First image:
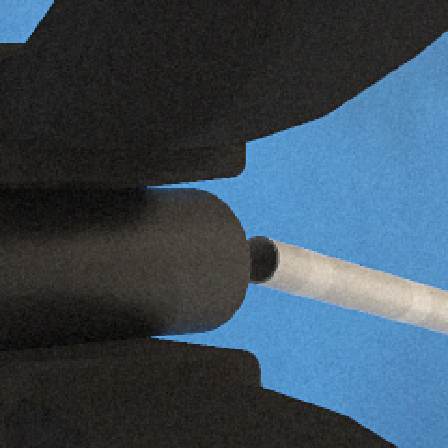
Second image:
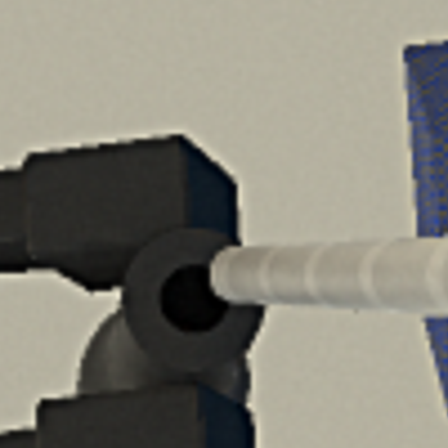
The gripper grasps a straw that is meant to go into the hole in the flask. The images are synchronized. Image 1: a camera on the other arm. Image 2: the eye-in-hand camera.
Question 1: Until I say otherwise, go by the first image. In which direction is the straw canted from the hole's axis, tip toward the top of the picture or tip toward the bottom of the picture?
up
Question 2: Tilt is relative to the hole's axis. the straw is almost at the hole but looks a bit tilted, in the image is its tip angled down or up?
its tip is angled up.
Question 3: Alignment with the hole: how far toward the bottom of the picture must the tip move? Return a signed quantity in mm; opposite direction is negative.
-0.3
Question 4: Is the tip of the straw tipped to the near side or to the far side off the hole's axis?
near side
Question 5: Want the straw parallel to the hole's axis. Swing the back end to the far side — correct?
no
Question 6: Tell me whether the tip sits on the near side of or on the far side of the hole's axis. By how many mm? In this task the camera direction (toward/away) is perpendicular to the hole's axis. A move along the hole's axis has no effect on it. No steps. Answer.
2.7 mm to the far side
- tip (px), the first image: (257, 259)
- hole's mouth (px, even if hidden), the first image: (190, 259)
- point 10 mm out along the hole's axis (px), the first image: (266, 256)
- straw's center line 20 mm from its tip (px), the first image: (374, 292)
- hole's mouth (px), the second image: (194, 299)
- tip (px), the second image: (236, 274)
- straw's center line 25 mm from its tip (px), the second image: (292, 274)
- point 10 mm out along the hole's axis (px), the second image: (202, 276)
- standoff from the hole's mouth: 12.1 mm
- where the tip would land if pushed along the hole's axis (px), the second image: (225, 301)
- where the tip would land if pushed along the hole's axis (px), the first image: (166, 264)
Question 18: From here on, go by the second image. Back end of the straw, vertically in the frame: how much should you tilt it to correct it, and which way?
11°, up
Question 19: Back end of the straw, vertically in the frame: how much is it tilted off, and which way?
11°, down
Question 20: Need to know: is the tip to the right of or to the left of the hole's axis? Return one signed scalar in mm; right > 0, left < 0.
+2.7
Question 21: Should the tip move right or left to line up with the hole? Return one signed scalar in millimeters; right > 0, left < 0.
-2.7
